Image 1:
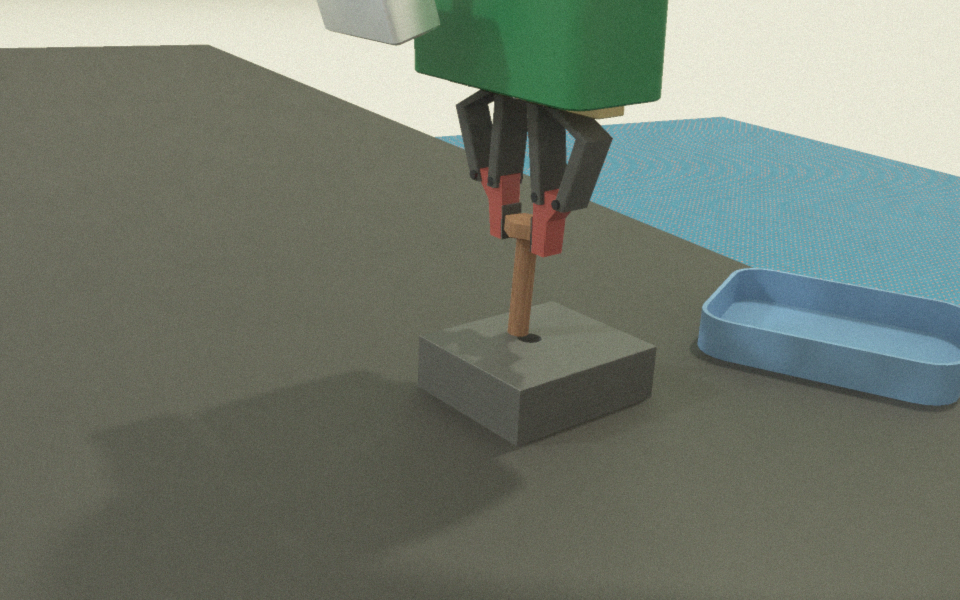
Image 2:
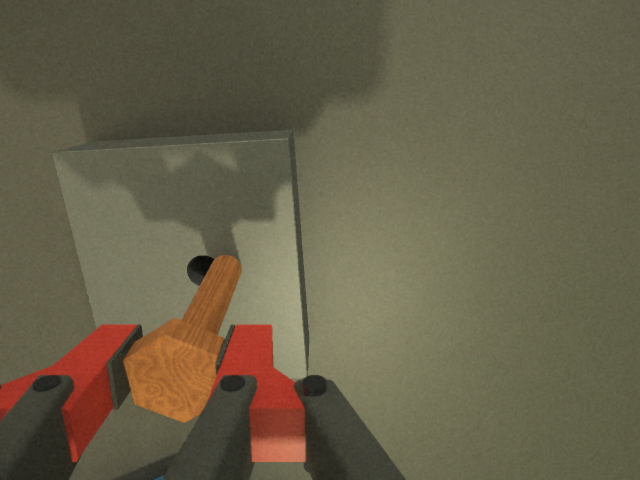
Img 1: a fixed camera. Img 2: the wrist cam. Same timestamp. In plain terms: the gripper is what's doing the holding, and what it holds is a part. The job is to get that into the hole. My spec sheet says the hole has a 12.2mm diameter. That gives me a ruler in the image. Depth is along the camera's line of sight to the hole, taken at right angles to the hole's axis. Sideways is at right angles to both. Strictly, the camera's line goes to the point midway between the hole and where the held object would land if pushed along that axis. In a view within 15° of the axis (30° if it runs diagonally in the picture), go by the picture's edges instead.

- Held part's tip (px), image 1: (517, 332)
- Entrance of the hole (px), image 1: (529, 338)
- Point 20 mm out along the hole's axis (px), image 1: (531, 300)
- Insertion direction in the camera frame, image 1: [-0.04, 0.94, 0.34]
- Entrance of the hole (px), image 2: (204, 271)
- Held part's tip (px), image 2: (226, 268)
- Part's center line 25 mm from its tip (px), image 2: (209, 305)
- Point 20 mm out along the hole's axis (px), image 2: (188, 297)
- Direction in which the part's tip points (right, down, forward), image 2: [0.01, -0.37, 0.93]
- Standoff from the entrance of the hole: 0.4 mm
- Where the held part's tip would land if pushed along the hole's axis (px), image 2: (226, 268)
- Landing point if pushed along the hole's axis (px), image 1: (517, 333)

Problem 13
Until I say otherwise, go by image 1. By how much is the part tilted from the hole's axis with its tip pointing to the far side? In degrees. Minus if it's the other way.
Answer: -1.4

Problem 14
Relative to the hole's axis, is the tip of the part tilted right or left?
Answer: Left

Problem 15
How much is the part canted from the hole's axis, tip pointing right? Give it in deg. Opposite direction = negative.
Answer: -2.2

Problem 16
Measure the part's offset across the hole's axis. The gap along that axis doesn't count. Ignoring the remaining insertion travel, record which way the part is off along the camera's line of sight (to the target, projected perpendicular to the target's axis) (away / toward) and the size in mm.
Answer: Away, 5.4 mm

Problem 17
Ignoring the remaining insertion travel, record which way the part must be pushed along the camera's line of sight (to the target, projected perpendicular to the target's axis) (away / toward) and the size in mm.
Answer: Toward, 5.4 mm

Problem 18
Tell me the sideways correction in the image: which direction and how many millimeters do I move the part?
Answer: Right, 6.0 mm
